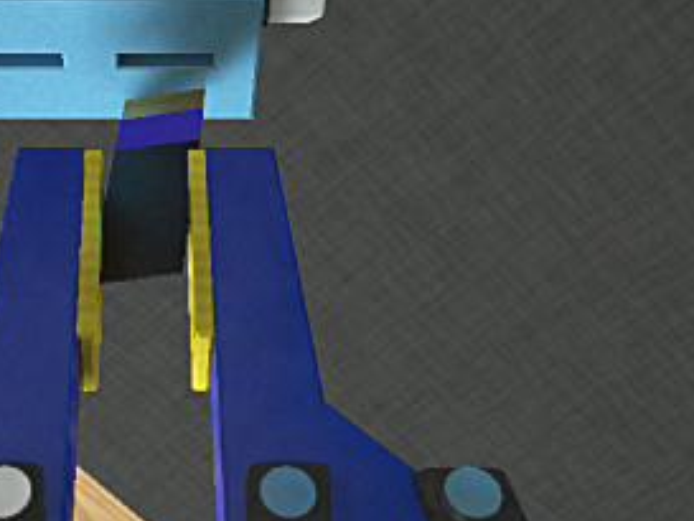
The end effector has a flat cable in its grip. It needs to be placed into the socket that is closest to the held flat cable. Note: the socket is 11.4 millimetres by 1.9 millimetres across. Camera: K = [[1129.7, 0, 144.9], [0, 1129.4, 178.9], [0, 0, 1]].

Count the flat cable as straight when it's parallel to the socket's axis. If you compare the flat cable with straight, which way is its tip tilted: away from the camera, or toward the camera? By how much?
Away from the camera, 5 degrees
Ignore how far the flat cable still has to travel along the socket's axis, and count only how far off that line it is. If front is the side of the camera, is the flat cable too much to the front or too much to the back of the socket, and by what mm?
Too much to the back, 5.0 mm.
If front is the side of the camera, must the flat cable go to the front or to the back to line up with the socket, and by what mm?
To the front, 5.0 mm.
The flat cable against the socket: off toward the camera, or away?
away
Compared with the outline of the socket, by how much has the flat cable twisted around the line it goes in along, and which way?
Anticlockwise, 16°.
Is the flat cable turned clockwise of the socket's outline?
No.
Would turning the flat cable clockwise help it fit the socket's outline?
Yes.
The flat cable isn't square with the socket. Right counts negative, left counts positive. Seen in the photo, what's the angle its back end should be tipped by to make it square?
-6°
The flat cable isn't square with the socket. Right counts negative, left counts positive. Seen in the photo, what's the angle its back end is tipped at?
6°
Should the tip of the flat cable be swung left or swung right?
It should be swung left.
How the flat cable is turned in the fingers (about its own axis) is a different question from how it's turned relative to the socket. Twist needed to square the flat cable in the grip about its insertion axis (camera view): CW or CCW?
CW
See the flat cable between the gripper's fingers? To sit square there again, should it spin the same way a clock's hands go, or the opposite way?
It should spin the same way as a clock's hands, by 15°.
